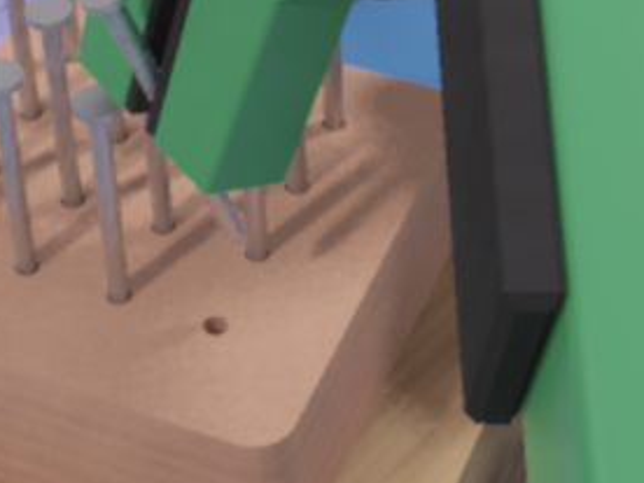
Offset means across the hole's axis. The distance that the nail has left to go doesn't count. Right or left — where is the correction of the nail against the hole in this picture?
Left
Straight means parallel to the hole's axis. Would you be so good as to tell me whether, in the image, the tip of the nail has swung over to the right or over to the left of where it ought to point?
It has swung 16° over to the right.
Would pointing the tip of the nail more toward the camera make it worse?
No
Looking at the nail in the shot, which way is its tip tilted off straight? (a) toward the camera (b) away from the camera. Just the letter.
b
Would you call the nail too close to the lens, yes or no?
No
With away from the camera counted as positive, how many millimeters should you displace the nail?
-2.2 mm
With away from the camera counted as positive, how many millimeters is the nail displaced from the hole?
2.2 mm
